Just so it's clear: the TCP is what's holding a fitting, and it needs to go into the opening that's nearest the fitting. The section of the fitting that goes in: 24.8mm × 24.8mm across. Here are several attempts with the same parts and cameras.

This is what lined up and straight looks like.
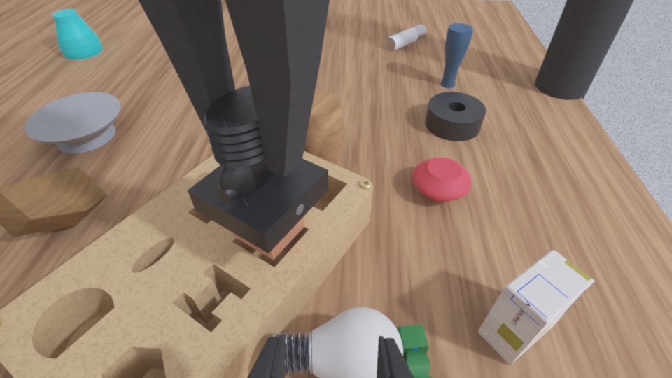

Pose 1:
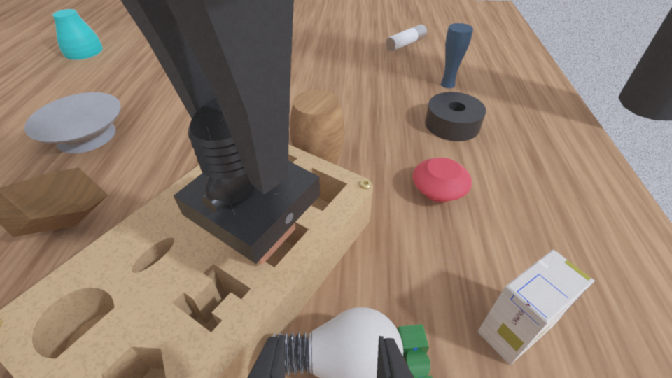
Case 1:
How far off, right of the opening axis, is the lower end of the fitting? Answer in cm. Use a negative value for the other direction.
-0.5

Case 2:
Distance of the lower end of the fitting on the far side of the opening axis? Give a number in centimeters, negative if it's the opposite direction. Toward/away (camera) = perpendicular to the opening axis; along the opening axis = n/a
-0.2

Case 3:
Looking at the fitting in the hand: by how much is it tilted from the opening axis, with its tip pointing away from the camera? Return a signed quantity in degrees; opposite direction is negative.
4

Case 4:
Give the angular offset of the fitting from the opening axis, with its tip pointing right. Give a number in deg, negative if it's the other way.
0

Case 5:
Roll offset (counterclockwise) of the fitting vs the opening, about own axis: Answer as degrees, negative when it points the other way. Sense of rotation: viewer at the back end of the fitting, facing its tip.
-1

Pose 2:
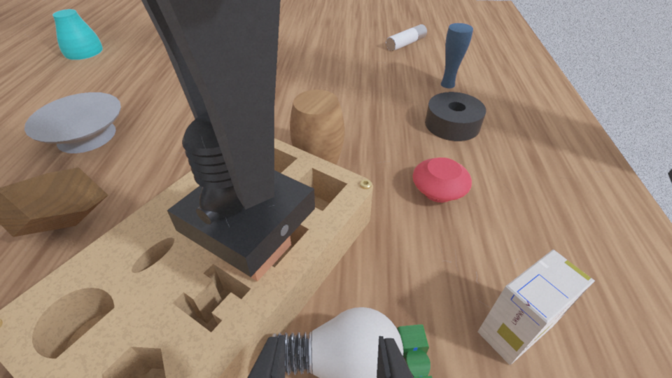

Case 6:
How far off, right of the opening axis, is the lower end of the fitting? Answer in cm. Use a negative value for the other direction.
-0.9

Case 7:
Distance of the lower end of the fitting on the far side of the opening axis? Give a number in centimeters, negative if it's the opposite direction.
-0.8

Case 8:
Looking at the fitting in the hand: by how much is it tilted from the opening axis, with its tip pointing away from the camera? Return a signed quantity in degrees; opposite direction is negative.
-1

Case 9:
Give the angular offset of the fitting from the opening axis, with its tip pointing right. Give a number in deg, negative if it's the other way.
-1

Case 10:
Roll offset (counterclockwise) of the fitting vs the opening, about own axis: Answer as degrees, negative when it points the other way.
1

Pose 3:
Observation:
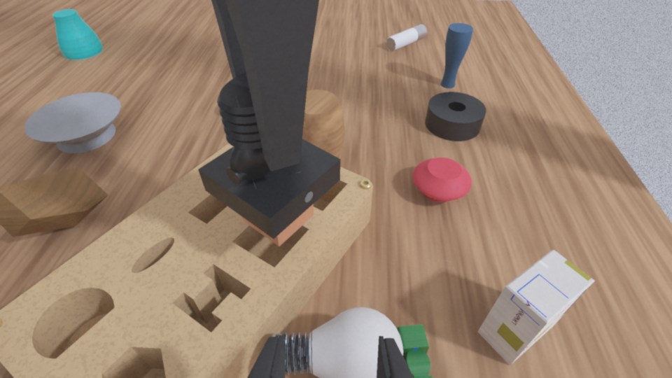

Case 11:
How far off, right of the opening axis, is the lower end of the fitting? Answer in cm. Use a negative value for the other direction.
0.5

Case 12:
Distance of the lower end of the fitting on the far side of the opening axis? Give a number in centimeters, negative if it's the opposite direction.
0.3

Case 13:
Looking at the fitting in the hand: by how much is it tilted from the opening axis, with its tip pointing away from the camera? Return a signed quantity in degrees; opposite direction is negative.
1

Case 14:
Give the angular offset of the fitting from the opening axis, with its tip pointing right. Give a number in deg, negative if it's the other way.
-1

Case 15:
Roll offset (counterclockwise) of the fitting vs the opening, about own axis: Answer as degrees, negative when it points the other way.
-5

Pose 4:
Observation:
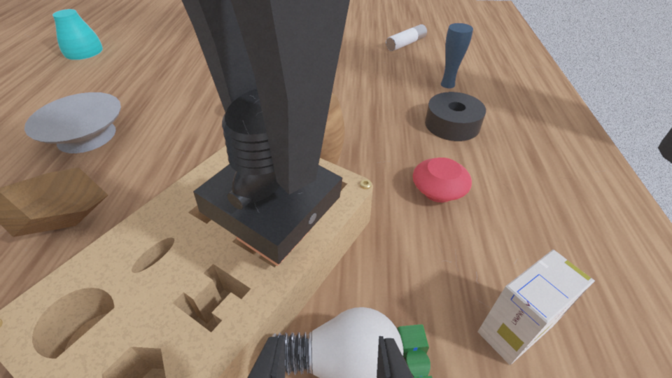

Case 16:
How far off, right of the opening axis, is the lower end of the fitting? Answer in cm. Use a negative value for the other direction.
0.1

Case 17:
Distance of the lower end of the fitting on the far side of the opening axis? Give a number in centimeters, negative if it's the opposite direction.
-0.7

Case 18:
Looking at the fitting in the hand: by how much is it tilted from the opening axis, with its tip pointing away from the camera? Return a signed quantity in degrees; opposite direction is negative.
4

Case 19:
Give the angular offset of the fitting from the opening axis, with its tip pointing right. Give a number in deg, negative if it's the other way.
-4

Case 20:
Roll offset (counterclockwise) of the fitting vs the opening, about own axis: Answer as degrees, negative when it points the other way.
0

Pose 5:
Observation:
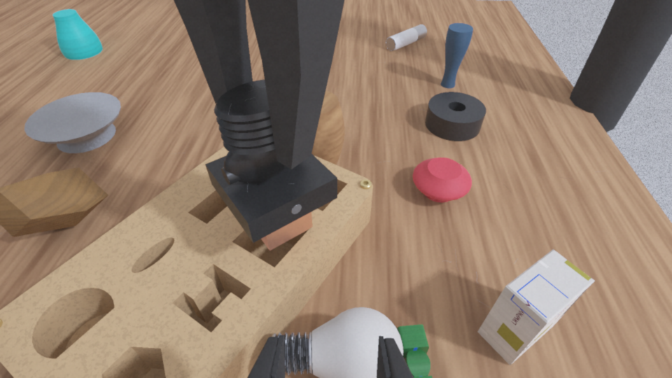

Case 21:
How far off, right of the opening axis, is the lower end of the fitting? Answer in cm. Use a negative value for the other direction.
0.5

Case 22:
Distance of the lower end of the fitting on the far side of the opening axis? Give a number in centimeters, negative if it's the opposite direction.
0.4

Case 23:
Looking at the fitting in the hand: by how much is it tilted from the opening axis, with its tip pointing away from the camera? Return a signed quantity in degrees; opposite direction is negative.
0

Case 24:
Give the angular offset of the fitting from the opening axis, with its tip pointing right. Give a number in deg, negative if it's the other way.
0

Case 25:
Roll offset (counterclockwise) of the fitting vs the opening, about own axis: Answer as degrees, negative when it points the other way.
-21

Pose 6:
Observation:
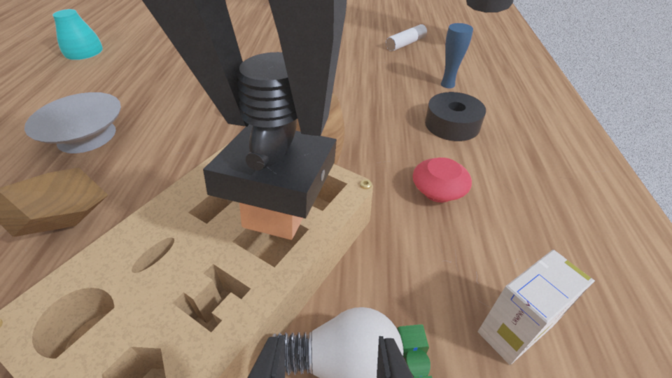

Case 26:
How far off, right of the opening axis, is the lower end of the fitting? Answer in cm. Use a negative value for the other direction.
0.4

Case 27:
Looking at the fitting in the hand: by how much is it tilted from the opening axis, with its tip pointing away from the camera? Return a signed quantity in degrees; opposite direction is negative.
-6

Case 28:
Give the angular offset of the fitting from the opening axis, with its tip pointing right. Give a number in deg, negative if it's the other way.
-7

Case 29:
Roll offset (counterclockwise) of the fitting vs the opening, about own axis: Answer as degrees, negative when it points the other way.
18

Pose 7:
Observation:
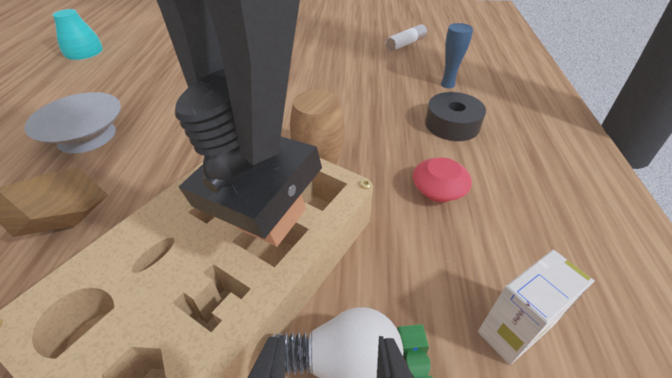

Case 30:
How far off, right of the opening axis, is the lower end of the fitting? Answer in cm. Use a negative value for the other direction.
0.2

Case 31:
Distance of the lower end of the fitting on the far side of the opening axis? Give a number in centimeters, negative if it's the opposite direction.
0.2

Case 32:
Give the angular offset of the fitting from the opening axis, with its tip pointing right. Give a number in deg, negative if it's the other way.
9

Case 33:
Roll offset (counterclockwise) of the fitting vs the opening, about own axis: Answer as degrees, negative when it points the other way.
2
